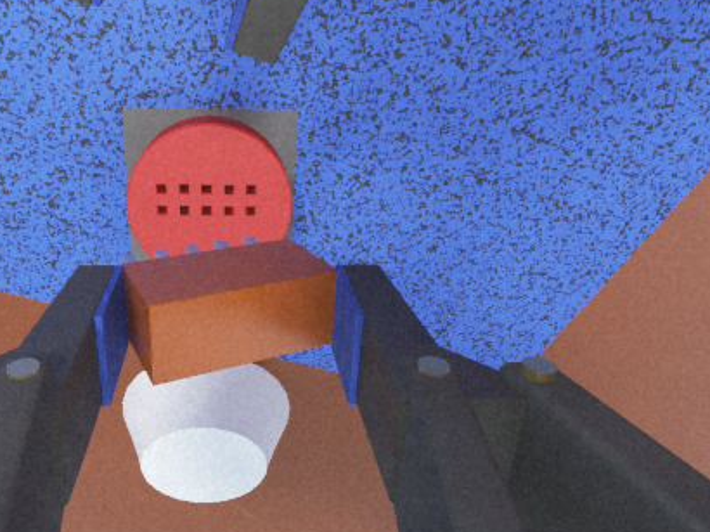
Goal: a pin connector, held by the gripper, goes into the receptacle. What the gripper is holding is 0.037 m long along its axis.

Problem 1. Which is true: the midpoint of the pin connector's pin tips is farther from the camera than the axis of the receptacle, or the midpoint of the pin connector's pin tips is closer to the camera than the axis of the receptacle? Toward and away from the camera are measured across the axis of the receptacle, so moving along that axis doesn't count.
closer

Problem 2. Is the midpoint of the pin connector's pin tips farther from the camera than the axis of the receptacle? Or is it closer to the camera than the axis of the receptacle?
closer

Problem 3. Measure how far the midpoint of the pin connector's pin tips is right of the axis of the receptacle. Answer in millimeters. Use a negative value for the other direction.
-2.2

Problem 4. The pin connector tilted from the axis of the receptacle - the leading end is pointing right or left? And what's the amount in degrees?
22 degrees left

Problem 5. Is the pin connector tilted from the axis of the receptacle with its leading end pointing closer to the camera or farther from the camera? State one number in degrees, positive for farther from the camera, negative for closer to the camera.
+5

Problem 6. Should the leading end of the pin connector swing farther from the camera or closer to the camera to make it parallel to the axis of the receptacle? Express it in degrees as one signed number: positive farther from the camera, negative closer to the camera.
-5

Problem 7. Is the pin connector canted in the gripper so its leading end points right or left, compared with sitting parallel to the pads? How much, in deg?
23 degrees left
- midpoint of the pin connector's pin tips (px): (190, 263)
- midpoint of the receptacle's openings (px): (206, 200)
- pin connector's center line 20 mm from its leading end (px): (219, 294)
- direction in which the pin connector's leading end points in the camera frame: [-0.40, -0.31, 0.86]
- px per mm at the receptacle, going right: 2.8
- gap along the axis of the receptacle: 63.8 mm
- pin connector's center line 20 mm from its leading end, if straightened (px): (184, 300)
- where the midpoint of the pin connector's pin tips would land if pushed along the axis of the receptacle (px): (201, 192)
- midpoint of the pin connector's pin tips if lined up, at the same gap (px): (197, 275)
